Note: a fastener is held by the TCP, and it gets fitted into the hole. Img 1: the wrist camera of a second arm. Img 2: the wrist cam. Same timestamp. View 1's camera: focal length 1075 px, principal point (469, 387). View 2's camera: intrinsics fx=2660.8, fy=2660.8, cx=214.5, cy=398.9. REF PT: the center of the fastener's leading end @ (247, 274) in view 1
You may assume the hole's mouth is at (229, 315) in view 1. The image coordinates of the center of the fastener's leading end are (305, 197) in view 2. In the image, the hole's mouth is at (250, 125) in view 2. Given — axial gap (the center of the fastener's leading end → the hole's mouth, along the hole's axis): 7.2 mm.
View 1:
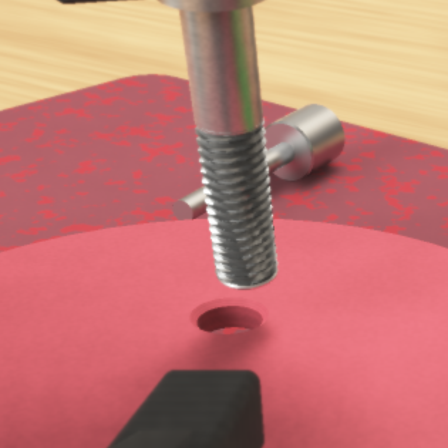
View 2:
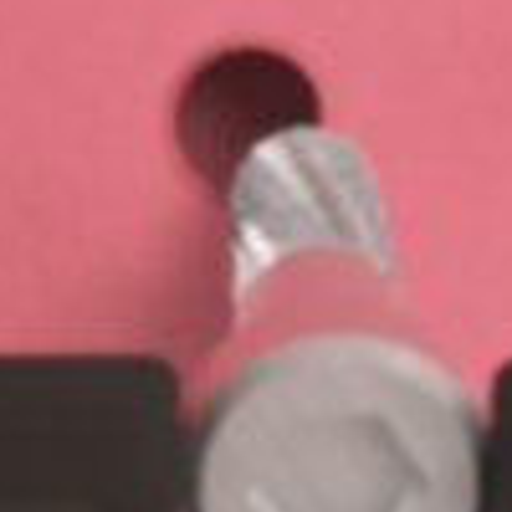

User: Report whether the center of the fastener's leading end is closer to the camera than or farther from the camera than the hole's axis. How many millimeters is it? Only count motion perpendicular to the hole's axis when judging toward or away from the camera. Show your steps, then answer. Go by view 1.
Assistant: Tip at (247, 274), hole at (229, 315)
Gap along the axis ≈ 7.2 mm
Pushed straight in, it lands at (251, 323)
Its miss has a component of 9.9 px closer to the camera
Scale that way ≈ 3.58 px/mm
Offset = 9.9 / 3.58 = 2.8 mm
Final answer: closer, 2.8 mm

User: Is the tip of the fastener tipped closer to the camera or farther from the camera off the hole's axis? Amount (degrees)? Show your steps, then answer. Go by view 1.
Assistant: If it were straight, the fastener would be seen about 64° from end-on
It's seen about 57° from end-on
Its back end leans 64 - 57 = 7° closer to the camera, so its tip points farther from the camera
Final answer: farther, 7°

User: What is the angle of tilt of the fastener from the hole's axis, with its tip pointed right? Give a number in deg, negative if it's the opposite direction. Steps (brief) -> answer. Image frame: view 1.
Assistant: Tip at (247, 274)
30 mm back along its center line: (220, 43)
If it were straight, that would be at (230, 32)
The difference has a component of 11.5 px left
At about 9.23 px/mm, that's 11.5 / 9.23 = 1.2 mm
Its back end leans asin(1.2 / 30) = 2° that way, so its tip points right
Final answer: +2
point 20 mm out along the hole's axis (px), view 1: (217, 170)
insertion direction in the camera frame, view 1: [-0.04, 0.85, 0.52]
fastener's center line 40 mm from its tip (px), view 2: (337, 479)
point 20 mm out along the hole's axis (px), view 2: (277, 177)
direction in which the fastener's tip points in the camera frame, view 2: [0.00, -0.35, 0.94]
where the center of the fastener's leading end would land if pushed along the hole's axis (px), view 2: (294, 177)

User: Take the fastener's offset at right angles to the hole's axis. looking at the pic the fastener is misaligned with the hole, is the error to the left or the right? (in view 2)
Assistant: to the right

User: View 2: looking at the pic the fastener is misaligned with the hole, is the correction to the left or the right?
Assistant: to the left

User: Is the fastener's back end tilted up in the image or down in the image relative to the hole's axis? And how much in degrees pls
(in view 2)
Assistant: down, 7°

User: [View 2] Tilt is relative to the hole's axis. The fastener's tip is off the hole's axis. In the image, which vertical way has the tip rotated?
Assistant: Up
